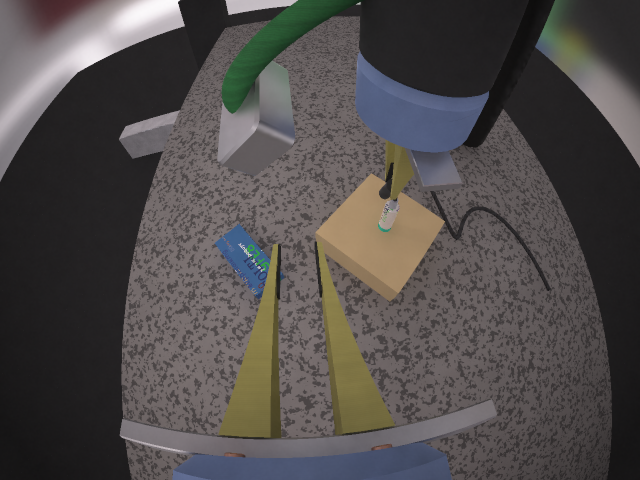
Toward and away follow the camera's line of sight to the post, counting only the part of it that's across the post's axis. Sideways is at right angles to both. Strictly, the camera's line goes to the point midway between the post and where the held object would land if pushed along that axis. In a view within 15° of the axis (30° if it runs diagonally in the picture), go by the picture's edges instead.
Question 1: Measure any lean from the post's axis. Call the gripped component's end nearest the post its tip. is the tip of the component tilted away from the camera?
yes
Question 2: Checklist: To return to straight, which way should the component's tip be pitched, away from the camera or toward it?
The tip should be pitched 22° toward the camera.
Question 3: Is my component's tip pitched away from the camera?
Yes.
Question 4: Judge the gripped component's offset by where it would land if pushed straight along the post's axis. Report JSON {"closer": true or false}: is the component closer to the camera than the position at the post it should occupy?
{"closer": true}
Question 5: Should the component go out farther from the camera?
Yes
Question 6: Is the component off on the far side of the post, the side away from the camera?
No
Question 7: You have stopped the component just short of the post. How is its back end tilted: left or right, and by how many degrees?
Right, 9°
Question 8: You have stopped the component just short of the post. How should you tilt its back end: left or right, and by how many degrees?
Left, 9°
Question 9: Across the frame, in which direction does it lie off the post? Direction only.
left
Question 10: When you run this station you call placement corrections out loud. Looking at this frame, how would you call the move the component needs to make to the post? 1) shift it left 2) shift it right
2
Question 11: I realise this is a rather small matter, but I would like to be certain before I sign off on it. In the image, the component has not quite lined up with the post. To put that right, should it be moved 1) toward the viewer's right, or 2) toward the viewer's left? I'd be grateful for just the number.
1
